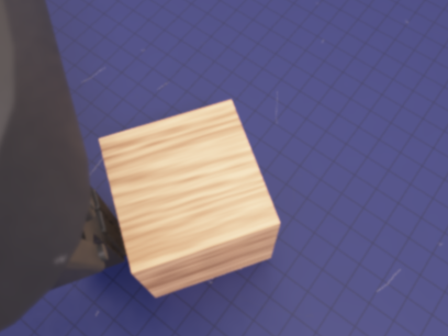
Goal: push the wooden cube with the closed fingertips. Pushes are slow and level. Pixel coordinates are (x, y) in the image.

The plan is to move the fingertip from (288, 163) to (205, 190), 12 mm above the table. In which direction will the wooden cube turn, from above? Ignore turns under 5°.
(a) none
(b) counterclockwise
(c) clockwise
b
